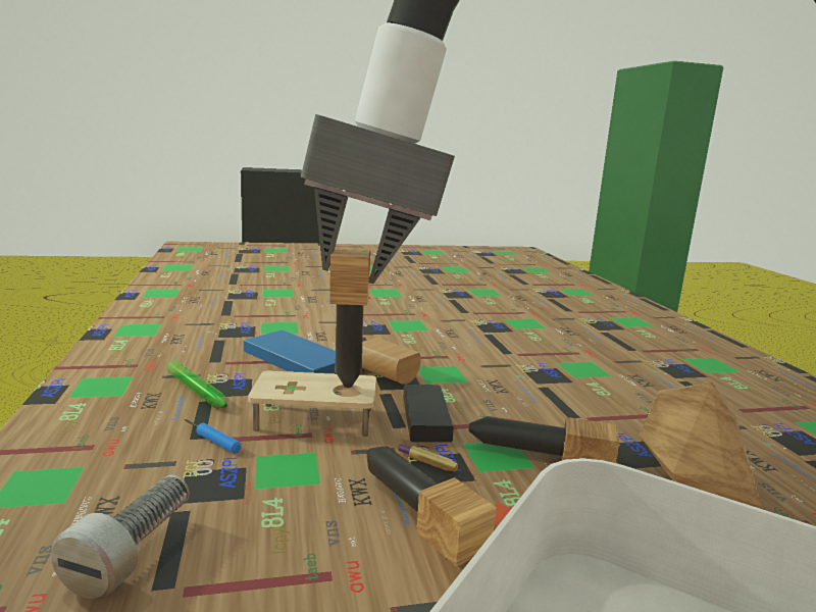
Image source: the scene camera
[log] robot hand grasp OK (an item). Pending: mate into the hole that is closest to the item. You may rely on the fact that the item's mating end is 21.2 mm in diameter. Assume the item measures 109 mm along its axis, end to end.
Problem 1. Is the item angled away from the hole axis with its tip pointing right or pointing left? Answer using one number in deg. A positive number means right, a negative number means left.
0

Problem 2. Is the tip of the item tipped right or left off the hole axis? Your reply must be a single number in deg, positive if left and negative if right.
0

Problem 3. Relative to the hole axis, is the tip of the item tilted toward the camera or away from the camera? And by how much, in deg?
0 degrees

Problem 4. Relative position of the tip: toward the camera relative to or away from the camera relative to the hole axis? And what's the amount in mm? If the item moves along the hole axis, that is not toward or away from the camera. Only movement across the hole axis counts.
Away, 1.2 mm

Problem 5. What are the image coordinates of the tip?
(348, 386)

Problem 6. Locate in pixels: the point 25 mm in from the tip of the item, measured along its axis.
(348, 356)

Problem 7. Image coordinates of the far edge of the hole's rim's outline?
(348, 384)

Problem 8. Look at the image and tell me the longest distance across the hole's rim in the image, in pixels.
30 px

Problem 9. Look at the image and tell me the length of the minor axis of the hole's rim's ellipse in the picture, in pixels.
13 px

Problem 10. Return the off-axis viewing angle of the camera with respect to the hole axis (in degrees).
66 degrees

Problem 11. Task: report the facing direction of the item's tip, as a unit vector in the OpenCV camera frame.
[-0.05, 0.96, 0.27]

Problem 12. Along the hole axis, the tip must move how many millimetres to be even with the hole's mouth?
3.2 mm

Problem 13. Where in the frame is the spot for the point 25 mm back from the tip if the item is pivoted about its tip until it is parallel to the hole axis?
(349, 357)

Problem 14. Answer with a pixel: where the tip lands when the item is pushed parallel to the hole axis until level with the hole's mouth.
(348, 389)
